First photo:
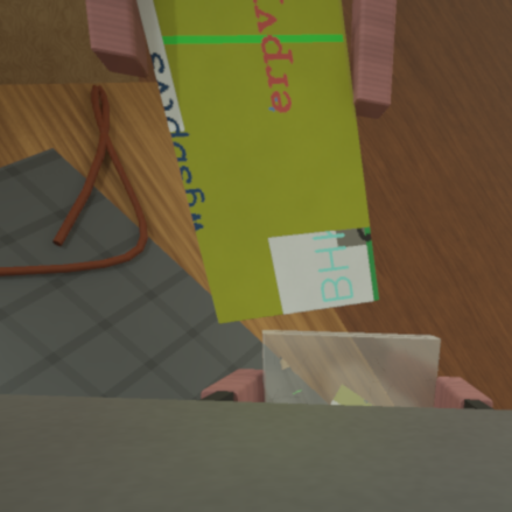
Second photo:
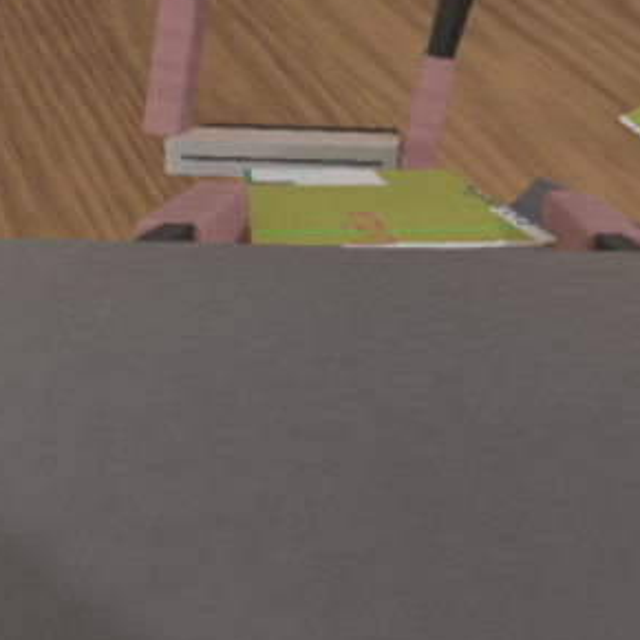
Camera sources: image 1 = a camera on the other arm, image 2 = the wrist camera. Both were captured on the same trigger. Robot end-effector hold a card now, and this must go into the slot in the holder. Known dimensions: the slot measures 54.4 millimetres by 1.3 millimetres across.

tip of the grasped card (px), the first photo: [302, 311]
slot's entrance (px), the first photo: [354, 334]
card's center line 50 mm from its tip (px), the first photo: [270, 142]
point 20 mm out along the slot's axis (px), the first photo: [356, 275]
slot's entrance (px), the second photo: [282, 160]
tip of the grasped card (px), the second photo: [347, 170]
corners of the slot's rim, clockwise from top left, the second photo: [184, 155], [378, 161], [378, 165], [184, 160]
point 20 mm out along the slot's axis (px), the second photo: [271, 171]
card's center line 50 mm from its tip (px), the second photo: [378, 206]
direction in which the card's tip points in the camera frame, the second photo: [-0.26, -0.26, 0.93]
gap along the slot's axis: 7.1 mm
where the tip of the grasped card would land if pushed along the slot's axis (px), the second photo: [349, 167]
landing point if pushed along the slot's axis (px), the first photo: [302, 332]
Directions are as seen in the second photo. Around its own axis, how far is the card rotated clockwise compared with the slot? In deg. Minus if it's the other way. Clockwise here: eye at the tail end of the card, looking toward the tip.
0
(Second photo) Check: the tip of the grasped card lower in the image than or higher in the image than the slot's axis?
lower
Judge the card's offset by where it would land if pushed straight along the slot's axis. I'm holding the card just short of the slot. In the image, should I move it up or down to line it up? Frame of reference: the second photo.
up
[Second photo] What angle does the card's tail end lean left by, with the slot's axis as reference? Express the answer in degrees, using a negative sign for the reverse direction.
-11
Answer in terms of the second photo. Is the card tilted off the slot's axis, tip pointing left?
yes
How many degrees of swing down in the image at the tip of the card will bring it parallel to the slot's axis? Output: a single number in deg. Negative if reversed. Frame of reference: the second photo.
1
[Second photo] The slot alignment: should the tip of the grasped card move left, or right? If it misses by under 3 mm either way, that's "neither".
left
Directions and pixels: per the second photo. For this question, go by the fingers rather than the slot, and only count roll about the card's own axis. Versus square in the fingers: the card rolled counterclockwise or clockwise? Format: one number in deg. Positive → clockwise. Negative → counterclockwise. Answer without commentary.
0
